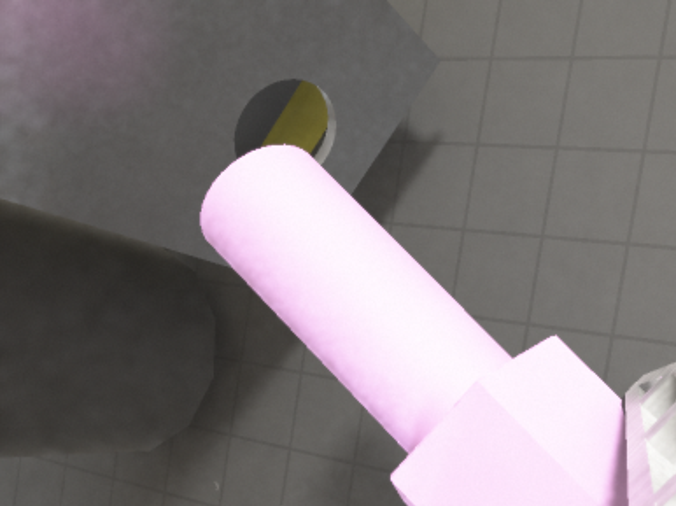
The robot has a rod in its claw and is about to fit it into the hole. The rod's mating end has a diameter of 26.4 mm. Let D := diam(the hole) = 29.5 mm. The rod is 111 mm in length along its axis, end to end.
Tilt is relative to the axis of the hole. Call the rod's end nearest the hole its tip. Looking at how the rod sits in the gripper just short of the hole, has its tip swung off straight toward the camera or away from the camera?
Its tip has swung 7.8° toward the camera.

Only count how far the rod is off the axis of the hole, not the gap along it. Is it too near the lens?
Yes

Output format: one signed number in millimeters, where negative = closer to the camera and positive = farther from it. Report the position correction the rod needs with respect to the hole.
30.7

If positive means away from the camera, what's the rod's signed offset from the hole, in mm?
-30.7 mm

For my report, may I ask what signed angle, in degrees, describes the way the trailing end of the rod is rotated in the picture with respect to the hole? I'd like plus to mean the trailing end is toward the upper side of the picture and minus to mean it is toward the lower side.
-3.0°

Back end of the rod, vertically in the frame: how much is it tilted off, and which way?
3.0°, down
